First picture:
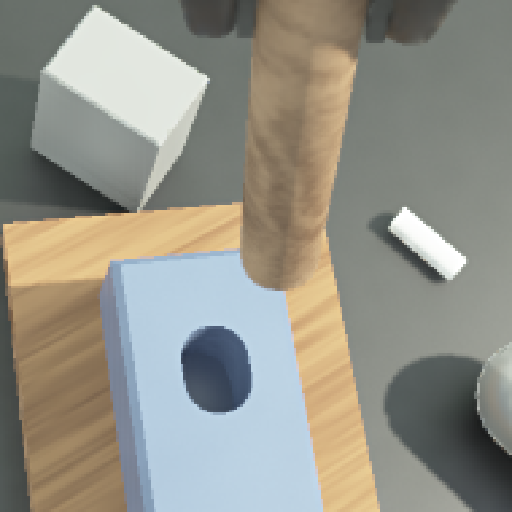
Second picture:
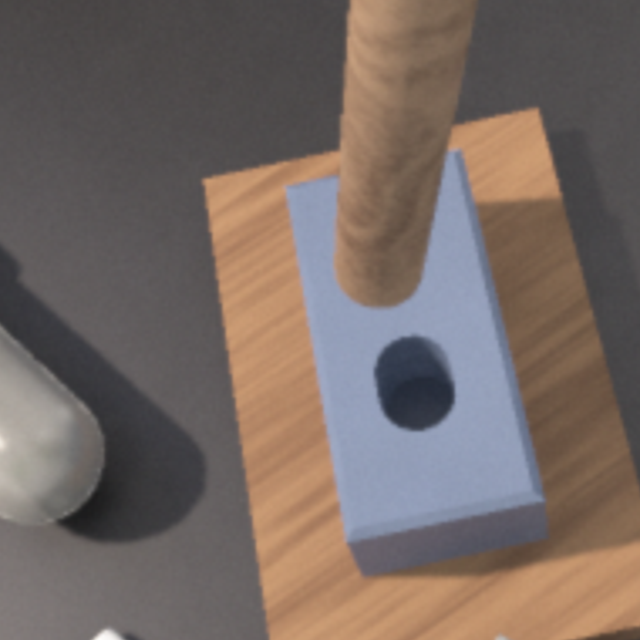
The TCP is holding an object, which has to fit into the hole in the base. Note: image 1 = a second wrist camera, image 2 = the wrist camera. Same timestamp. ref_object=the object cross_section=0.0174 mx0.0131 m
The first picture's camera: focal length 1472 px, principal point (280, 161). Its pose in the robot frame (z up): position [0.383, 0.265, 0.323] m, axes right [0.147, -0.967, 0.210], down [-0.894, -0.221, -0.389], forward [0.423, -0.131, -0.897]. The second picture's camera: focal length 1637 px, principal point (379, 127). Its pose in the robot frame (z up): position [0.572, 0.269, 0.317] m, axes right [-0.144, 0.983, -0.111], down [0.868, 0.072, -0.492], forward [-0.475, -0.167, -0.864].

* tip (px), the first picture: (279, 241)
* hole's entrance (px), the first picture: (216, 369)
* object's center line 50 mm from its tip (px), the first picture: (298, 93)
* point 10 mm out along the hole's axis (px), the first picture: (225, 355)
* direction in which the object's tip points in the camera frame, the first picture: [-0.05, 0.45, 0.89]
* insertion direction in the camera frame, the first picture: [-0.21, 0.39, 0.90]
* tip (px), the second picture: (379, 252)
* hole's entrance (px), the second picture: (414, 382)
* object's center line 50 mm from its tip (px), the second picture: (399, 93)
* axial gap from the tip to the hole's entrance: 64.1 mm
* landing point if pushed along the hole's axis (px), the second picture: (418, 404)
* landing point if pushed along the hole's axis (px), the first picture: (213, 349)
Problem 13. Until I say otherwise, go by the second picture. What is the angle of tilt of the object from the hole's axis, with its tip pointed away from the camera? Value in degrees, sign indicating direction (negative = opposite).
5
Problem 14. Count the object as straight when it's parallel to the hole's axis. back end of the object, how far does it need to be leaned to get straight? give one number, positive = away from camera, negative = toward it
+5°
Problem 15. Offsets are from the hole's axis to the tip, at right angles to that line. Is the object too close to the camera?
Yes.
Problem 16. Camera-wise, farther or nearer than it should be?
Nearer
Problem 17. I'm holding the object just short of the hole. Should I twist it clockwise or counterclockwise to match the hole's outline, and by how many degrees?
Counterclockwise, 11 degrees.
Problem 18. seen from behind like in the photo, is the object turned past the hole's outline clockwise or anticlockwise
clockwise
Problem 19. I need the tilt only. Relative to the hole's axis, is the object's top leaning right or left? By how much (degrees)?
right, 8°
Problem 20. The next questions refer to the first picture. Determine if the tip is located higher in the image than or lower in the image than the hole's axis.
higher
